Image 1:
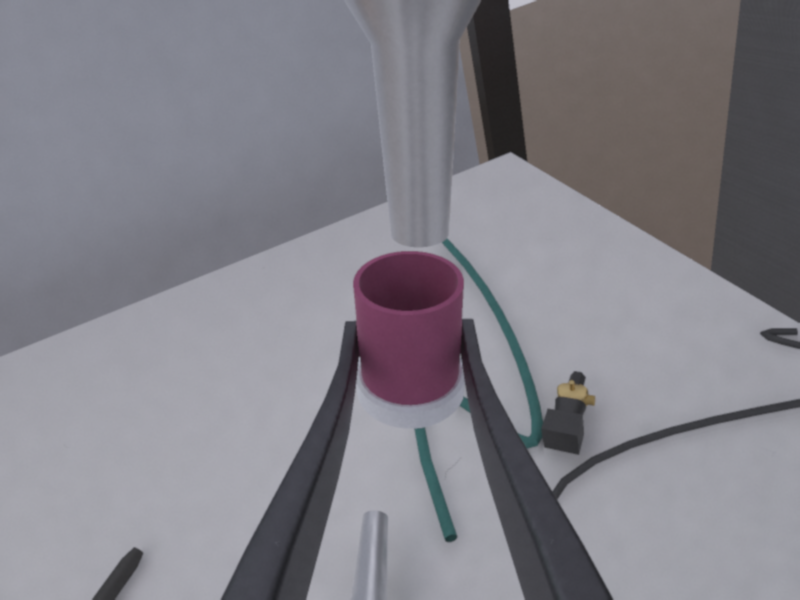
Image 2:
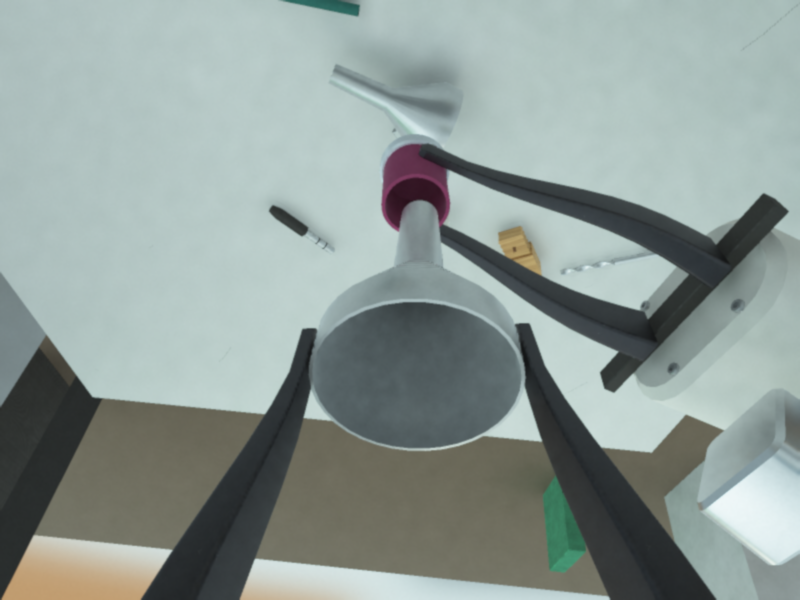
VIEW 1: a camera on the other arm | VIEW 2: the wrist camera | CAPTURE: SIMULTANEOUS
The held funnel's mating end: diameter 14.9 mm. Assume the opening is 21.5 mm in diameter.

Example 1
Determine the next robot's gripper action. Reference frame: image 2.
It's lined up and straight, so slide it straight in.
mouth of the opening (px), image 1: (408, 280)
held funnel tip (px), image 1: (419, 232)
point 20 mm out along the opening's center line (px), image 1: (406, 196)
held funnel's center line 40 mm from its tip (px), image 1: (414, 15)
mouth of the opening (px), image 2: (415, 206)
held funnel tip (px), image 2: (419, 216)
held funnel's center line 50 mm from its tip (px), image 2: (417, 312)
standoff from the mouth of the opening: 12 mm
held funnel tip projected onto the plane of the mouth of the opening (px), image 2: (418, 200)
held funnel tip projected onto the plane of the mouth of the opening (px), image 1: (420, 280)
